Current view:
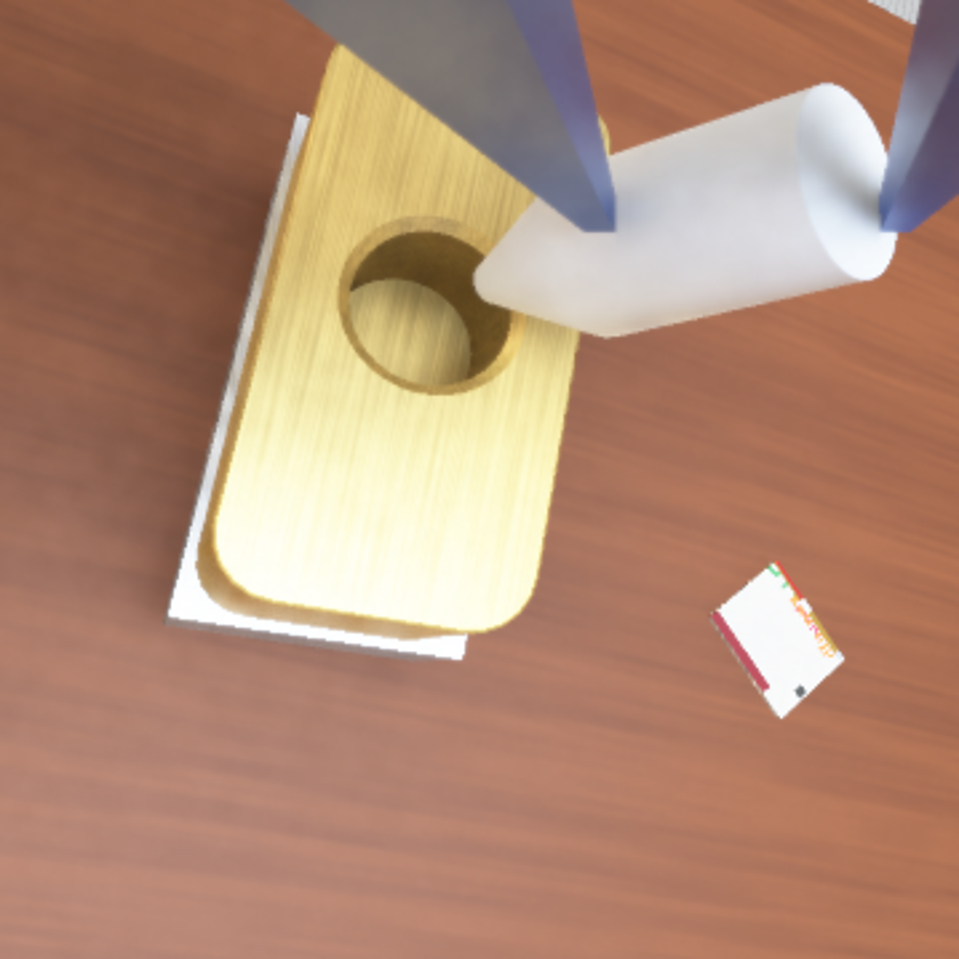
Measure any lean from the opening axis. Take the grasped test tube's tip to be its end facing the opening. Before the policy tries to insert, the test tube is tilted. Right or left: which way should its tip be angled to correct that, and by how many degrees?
Right, 28 degrees
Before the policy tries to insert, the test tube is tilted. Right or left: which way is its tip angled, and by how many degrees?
Left, 28 degrees
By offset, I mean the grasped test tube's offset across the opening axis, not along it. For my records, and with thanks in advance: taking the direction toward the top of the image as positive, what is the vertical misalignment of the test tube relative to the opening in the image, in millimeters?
+1.7 mm
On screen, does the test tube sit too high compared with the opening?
Yes
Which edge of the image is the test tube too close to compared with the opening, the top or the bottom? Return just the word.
top
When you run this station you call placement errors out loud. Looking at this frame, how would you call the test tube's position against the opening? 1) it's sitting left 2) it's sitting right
2
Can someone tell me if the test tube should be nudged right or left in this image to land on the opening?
It should be nudged left.
